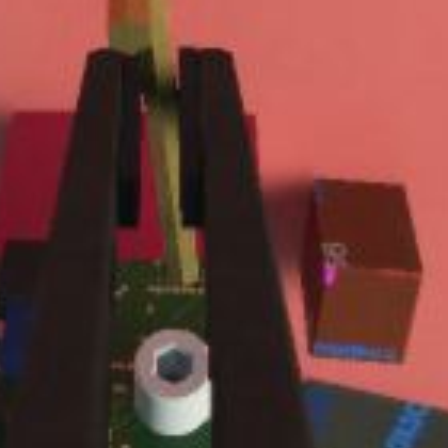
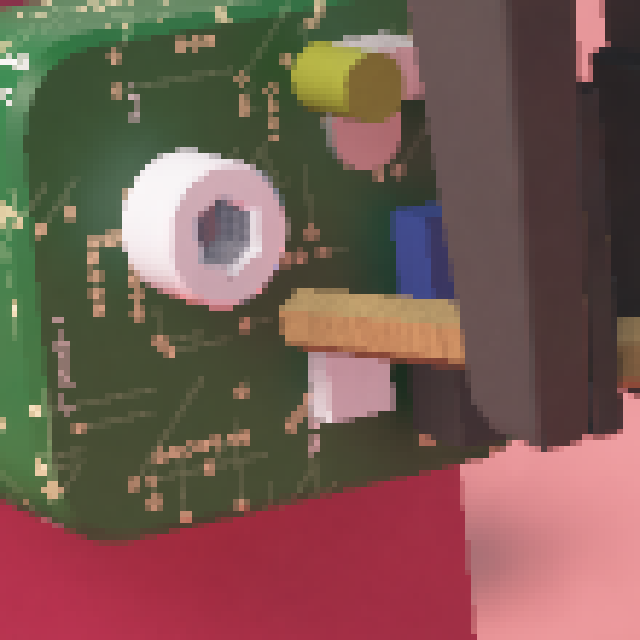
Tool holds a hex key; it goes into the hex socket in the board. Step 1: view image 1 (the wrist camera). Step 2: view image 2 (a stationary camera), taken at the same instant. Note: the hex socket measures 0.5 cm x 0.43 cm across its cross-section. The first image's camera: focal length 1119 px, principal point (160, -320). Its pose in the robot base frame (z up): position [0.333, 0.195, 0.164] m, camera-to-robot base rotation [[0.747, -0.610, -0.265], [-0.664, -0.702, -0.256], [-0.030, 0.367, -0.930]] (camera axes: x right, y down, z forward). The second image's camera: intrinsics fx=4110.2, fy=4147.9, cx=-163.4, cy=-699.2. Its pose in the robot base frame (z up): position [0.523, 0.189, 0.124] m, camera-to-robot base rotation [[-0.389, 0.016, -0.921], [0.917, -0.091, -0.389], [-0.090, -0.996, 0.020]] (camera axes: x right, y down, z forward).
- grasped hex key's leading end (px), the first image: (183, 273)
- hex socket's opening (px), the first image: (173, 363)
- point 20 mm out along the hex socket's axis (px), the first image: (173, 249)
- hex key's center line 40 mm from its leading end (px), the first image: (154, 44)
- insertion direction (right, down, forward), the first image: [0.00, 0.93, 0.37]
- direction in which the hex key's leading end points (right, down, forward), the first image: [0.09, 0.89, 0.44]
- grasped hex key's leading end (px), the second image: (301, 319)
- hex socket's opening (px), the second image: (228, 235)
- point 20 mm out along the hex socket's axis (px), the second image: (379, 278)
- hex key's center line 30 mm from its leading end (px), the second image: (584, 347)
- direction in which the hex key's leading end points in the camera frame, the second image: [-0.50, 0.15, 0.85]
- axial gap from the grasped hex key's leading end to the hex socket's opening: 11.4 mm
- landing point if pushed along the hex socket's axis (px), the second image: (217, 293)
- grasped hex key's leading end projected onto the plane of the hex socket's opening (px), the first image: (183, 336)

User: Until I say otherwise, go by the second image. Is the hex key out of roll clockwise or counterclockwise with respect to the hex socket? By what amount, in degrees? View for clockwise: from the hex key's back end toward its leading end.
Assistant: counterclockwise, 1.7°

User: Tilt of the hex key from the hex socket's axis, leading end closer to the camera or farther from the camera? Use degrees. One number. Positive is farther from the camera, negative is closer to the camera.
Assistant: -2.7

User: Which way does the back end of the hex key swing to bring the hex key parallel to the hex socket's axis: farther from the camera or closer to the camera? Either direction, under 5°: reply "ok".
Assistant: ok

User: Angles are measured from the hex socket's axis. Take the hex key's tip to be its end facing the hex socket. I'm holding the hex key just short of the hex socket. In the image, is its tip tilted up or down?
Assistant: Down

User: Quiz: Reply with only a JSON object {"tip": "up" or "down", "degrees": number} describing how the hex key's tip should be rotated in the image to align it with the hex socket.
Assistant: {"tip": "up", "degrees": 6.7}

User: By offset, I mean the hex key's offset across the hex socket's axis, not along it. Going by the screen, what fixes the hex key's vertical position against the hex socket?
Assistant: Bring it higher

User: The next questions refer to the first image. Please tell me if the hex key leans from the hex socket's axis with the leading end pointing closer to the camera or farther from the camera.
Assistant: farther

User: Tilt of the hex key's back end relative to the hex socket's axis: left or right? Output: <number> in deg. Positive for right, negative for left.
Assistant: -5.2

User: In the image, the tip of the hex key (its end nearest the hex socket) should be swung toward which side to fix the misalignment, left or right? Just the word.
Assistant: left
